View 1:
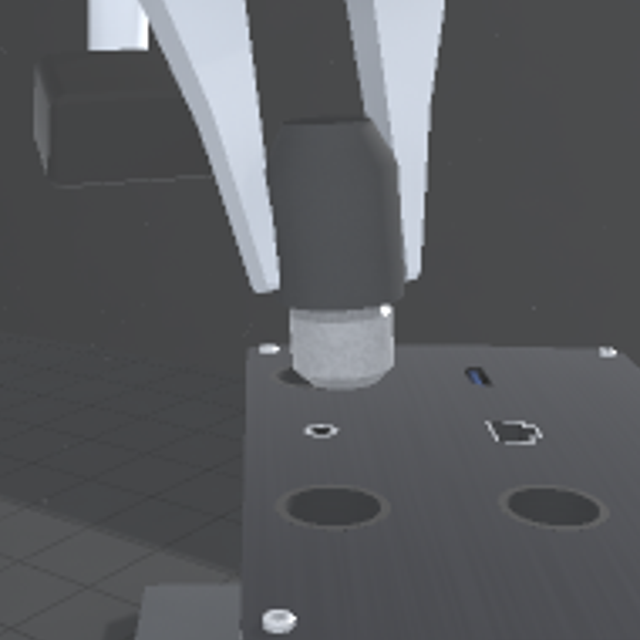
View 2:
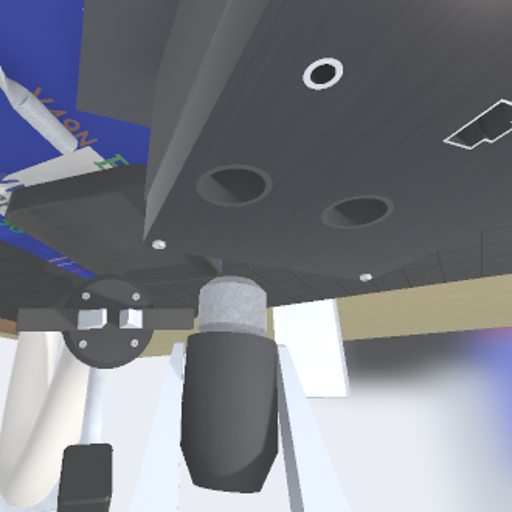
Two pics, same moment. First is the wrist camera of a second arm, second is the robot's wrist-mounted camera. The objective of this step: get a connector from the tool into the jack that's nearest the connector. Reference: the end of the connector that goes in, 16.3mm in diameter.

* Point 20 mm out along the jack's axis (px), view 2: (236, 256)
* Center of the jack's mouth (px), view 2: (233, 187)
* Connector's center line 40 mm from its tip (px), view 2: (226, 474)
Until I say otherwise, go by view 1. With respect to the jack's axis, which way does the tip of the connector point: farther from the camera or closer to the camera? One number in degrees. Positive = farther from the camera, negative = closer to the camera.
+1
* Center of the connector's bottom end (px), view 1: (344, 378)
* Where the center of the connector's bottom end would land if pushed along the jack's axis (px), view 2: (230, 198)
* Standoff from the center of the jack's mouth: 25.1 mm
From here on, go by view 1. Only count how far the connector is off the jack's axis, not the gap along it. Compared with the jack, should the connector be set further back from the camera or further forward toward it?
Further back
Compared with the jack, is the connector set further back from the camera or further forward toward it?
Further forward
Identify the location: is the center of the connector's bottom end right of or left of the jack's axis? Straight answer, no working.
Right
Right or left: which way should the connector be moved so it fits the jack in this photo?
left
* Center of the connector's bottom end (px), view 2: (233, 284)
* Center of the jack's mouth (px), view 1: (332, 506)
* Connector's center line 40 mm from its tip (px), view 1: (327, 133)
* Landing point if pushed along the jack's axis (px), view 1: (343, 519)
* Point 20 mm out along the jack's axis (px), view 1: (333, 397)
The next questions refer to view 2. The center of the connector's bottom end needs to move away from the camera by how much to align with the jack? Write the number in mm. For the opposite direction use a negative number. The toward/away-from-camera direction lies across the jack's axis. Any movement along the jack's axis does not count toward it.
-5.7
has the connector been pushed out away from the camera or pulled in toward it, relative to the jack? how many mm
pushed out away from the camera, 5.7 mm
